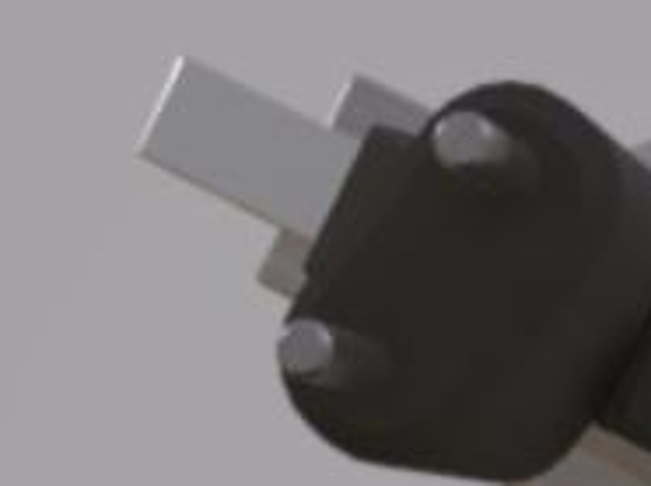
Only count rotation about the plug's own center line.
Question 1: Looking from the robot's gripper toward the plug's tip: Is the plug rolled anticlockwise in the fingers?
Yes
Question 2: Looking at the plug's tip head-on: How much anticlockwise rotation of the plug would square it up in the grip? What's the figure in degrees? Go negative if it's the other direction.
12
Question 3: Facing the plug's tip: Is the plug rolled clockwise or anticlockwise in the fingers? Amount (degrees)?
Clockwise, 12°
